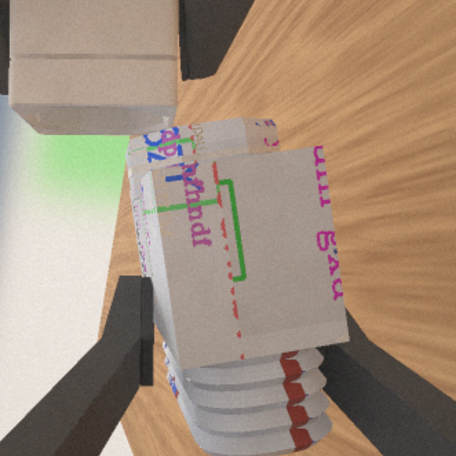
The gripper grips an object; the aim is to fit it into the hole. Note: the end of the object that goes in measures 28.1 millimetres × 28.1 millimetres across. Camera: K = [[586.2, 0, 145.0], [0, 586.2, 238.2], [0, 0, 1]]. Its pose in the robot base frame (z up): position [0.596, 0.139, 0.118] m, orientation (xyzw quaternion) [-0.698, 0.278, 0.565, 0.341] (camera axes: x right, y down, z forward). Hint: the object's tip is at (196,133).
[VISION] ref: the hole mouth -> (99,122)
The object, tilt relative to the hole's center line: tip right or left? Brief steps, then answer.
Tip at (196,133)
50 mm back along its center line: (233,383)
If it were straight, that would be at (194,389)
The difference has a component of 39.9 px right
At about 5.07 px/mm, that's 39.9 / 5.07 = 7.9 mm
Its rear end leans asin(7.9 / 50) = 9° that way, so its tip points left
Answer: Left

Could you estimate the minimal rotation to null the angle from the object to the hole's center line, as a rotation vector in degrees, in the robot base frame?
[-6, 7, 1]

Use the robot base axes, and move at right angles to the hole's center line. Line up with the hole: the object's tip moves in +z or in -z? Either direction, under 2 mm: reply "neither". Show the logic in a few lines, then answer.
Move right ≈ -20.2 mm, along [0.20, -0.01, -0.98]
Move away from the camera ≈ 14.8 mm, along [-0.60, 0.79, -0.13]
z: -20.2 × -0.98 + 14.8 × -0.13 = 17.9 mm
Answer: +z

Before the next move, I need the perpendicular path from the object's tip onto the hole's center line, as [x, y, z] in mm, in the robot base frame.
[-12.8, 11.8, 18.0]

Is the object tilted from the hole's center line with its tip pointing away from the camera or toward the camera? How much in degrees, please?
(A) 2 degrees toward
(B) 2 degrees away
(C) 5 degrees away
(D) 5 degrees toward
A

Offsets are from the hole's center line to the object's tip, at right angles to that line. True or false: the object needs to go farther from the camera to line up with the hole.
True

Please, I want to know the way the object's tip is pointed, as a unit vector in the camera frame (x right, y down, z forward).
[-0.15, -0.99, -0.04]

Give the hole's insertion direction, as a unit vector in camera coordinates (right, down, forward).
[0.01, -1.00, 0.00]

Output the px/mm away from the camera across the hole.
1.0

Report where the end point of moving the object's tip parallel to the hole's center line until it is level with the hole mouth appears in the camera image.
(197,108)

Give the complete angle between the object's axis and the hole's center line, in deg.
9 degrees
